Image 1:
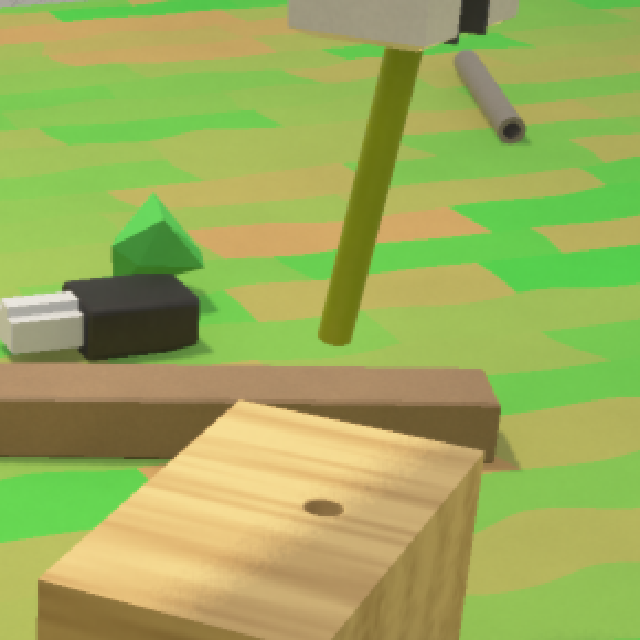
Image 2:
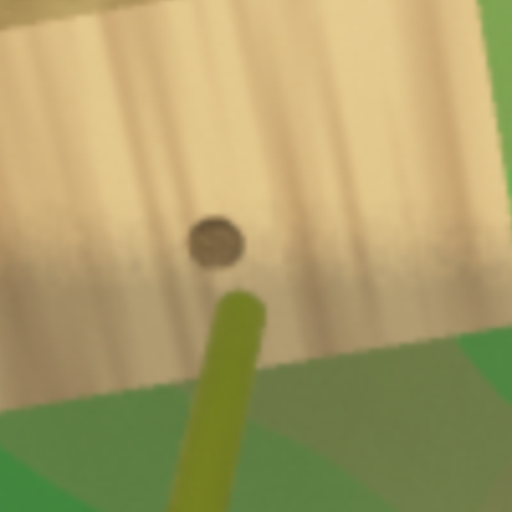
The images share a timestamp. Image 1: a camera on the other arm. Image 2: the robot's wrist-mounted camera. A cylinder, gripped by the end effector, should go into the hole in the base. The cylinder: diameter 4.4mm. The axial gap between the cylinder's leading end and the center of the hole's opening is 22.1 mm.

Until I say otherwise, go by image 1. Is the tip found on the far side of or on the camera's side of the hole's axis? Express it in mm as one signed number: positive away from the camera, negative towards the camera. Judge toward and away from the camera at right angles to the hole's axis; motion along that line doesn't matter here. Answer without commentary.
4.3
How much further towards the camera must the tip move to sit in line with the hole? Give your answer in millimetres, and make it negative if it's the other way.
4.3
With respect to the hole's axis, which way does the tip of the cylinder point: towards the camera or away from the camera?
Away
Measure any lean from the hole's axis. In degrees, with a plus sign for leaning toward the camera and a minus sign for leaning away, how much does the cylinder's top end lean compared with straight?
+9°
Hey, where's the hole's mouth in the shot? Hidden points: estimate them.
(324, 506)
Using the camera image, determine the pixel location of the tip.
(334, 337)
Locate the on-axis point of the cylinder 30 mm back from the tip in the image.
(386, 122)
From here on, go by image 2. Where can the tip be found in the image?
(240, 312)
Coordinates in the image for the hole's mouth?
(215, 244)
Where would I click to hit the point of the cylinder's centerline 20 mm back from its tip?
(208, 461)
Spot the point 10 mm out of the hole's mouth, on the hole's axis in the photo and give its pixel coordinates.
(208, 286)
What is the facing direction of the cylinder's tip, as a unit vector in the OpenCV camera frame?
[0.10, -0.60, 0.80]
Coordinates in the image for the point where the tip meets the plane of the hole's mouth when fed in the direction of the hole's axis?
(251, 217)
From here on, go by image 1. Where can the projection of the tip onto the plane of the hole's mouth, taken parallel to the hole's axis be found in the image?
(319, 492)
